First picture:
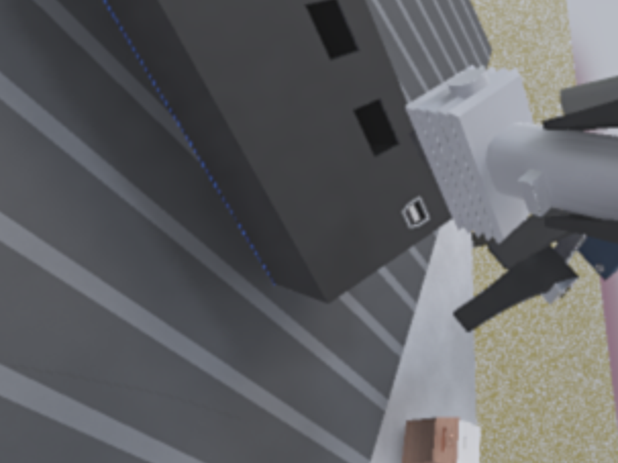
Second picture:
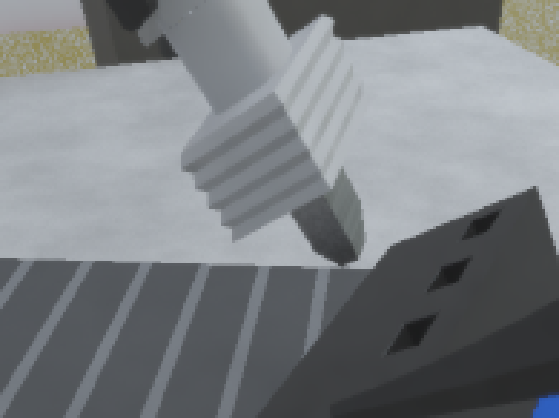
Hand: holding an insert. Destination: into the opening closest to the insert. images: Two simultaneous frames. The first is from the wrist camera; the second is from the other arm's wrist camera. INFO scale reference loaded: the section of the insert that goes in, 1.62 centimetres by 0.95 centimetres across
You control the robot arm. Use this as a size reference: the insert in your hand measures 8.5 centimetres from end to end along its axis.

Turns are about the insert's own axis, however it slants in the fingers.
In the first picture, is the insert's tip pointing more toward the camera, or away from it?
away
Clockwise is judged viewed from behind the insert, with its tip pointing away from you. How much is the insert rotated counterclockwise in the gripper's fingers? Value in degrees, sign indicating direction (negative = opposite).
32.3
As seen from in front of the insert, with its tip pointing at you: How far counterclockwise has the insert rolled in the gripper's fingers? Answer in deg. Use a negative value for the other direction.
-32.3
